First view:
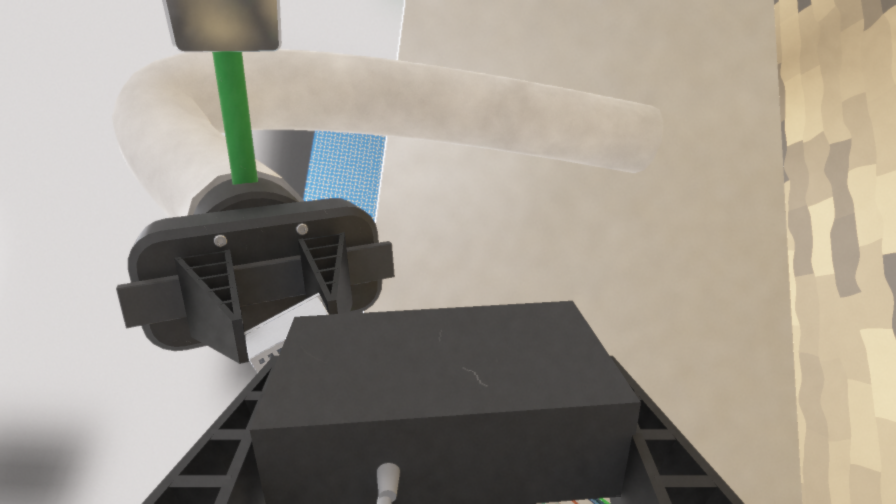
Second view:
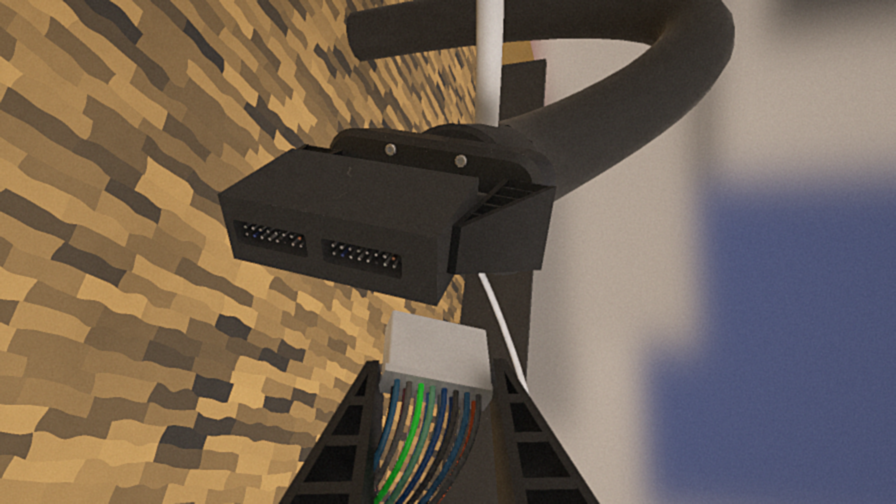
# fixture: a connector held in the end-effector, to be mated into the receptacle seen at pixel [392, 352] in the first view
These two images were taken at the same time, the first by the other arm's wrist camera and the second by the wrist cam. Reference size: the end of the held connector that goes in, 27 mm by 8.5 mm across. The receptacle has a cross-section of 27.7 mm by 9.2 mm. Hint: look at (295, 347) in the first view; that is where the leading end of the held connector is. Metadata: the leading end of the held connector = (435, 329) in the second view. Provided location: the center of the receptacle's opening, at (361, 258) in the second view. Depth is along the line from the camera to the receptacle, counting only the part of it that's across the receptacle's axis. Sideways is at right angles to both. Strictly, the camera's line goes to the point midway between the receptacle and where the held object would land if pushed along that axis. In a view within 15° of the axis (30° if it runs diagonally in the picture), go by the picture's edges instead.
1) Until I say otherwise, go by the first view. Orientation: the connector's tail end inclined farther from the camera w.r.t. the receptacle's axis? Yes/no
Yes

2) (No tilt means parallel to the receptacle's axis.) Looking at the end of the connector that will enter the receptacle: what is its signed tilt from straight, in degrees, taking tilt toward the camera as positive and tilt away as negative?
12°

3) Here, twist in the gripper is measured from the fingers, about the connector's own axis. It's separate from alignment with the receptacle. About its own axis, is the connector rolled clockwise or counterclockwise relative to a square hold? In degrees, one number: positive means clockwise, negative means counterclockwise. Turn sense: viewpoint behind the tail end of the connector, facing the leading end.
19

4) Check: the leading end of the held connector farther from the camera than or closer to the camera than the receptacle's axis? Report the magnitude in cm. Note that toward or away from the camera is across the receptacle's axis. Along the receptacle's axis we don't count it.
Farther, 1.43 cm

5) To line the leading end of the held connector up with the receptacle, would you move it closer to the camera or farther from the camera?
Closer

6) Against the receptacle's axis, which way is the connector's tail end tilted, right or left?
Left

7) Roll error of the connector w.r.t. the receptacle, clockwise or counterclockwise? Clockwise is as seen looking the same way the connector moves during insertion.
Clockwise
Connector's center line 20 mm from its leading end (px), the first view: (286, 323)
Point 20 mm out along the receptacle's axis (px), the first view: (393, 316)
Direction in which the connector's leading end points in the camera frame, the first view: [0.41, 0.24, -0.88]
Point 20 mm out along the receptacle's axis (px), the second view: (328, 295)
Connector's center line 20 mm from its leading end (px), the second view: (436, 390)
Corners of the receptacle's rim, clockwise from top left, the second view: (320, 237), (401, 254), (402, 279), (323, 261)
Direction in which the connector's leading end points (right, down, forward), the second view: [-0.02, -0.63, 0.77]
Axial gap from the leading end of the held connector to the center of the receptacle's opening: 1.58 cm
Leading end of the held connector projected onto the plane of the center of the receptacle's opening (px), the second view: (453, 296)
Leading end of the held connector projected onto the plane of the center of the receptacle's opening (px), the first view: (284, 378)

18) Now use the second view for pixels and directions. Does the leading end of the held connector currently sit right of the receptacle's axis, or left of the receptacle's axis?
Right
